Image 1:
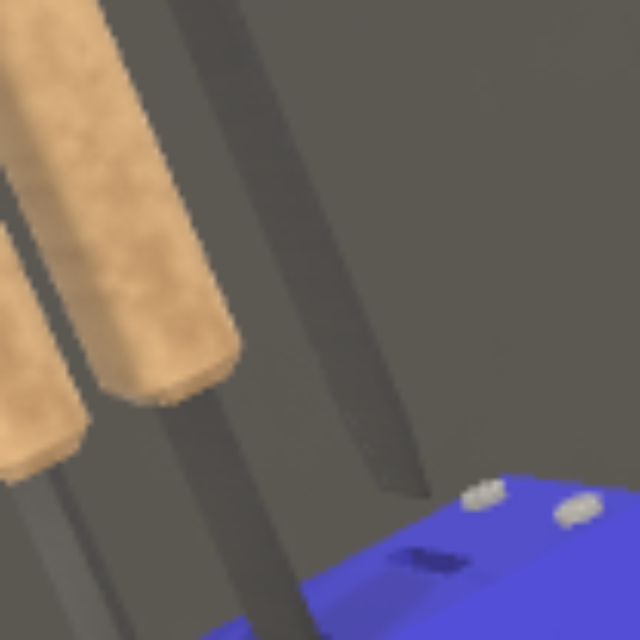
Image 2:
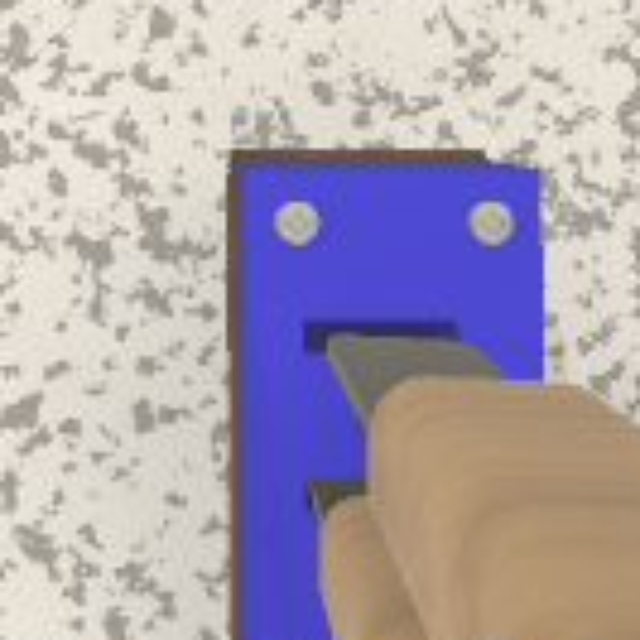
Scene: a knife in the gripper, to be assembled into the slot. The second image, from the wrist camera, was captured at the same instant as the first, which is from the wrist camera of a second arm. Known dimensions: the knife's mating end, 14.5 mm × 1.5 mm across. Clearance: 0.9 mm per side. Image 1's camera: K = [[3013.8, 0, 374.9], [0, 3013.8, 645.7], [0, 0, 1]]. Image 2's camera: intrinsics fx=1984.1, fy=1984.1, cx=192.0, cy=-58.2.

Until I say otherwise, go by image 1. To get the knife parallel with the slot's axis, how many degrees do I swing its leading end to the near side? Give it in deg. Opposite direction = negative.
0
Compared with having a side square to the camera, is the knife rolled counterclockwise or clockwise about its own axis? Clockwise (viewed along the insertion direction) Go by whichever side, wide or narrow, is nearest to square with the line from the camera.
counterclockwise
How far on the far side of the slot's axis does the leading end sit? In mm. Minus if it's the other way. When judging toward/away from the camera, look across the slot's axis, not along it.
-0.2
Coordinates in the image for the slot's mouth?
(427, 560)
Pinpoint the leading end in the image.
(405, 493)
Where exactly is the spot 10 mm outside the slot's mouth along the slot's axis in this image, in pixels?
(389, 469)
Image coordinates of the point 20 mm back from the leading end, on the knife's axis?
(328, 307)
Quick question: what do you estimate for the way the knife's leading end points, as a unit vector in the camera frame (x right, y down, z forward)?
[0.37, 0.88, 0.28]
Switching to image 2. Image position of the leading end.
(391, 340)
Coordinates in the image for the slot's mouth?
(381, 336)
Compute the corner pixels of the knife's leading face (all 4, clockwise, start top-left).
(335, 334), (448, 339), (448, 347), (335, 342)
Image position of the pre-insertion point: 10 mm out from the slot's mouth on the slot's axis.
(390, 348)
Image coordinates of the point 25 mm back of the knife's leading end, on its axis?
(419, 374)
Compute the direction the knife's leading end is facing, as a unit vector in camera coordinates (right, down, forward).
[0.00, 0.08, 1.00]
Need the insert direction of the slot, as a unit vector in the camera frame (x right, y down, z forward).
[0.00, 0.08, 1.00]
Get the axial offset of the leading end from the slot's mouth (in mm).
7.2
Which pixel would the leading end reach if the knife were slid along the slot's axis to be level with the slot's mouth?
(384, 332)
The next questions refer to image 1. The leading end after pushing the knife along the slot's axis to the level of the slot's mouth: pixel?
(432, 558)
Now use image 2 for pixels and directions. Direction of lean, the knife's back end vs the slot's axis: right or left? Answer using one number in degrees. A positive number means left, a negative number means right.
0
